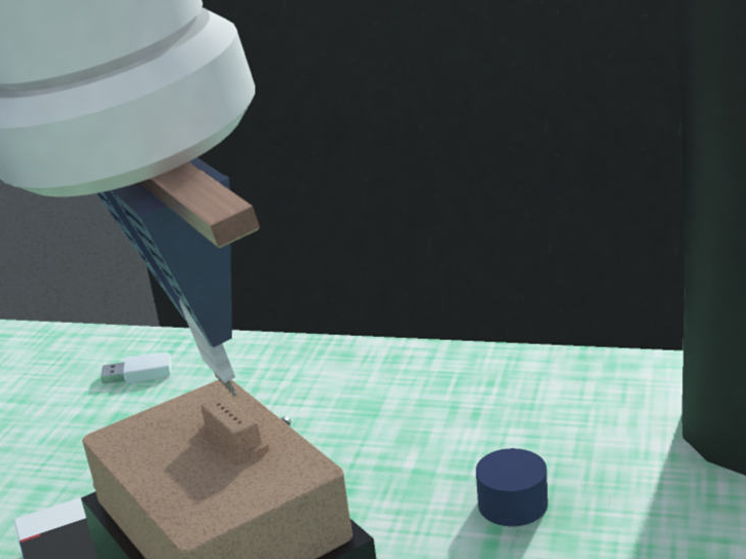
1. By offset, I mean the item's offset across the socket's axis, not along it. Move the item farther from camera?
Yes
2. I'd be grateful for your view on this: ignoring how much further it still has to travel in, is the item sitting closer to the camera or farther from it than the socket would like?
closer
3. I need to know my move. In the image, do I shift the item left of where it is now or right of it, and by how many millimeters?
Left of it, 0.7 mm
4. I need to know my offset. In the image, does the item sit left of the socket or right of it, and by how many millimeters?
Right of it, 0.7 mm
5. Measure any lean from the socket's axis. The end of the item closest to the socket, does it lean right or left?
It leans right.
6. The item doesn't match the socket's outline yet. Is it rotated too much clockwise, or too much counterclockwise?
It's rotated too much clockwise.
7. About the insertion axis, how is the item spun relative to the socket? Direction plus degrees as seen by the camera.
CW 5.6°
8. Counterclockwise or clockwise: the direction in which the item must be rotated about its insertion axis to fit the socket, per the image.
counterclockwise
